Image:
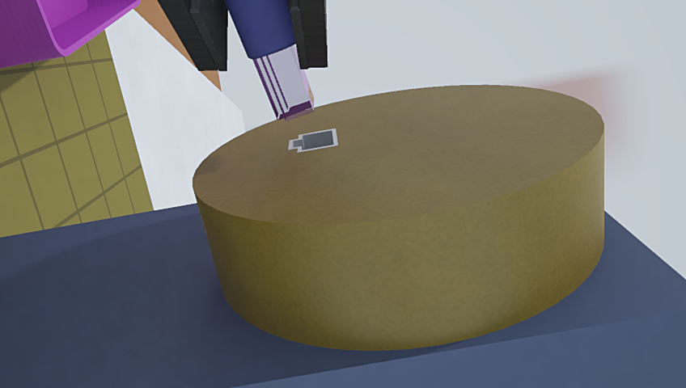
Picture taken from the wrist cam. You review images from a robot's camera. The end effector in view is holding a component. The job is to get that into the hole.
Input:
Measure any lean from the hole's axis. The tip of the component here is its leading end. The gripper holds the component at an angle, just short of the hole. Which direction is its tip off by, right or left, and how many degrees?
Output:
Right, 9.8 degrees

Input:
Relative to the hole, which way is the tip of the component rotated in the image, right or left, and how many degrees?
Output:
Right, 9.8 degrees

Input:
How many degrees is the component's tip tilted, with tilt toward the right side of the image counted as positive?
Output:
9.8°

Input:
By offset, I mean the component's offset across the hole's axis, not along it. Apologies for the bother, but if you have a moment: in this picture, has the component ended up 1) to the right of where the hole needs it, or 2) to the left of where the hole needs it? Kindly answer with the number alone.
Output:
2

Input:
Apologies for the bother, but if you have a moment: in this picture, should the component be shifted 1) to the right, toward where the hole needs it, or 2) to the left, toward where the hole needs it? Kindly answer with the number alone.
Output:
1
